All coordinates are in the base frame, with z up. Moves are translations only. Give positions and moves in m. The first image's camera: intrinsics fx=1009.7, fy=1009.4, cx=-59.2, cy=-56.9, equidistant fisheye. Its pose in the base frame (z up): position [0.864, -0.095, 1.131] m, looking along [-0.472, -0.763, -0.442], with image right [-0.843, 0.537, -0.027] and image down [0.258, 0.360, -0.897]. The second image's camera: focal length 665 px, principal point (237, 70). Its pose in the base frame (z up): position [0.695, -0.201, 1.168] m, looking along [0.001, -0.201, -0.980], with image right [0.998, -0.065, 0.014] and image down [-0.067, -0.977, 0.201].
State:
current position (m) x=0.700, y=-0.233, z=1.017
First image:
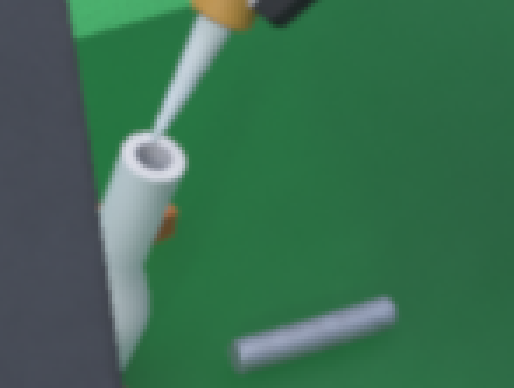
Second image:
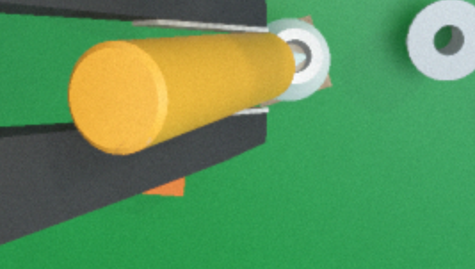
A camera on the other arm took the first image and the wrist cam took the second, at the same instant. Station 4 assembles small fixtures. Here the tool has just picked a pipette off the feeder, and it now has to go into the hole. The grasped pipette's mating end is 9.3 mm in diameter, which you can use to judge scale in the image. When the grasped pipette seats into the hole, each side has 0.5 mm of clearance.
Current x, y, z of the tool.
x=0.700, y=-0.233, z=1.017
